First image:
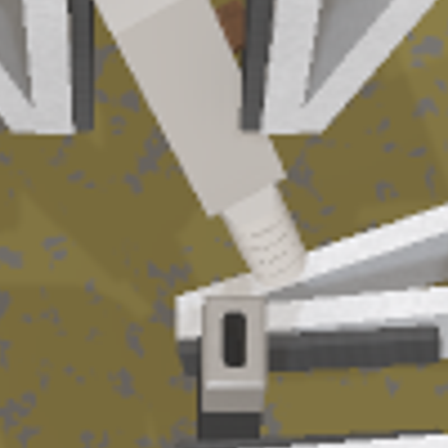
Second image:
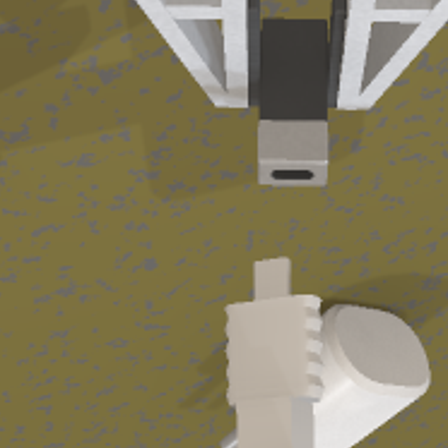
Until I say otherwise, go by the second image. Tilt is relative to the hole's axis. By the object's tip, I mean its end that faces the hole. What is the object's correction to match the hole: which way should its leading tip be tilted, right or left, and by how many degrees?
Right, 2 degrees
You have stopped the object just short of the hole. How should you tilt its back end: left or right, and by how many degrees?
Left, 2°
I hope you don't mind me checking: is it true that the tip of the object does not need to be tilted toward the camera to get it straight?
Yes
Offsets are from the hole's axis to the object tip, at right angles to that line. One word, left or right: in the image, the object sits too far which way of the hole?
left
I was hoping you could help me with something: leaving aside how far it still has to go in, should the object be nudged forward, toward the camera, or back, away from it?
back
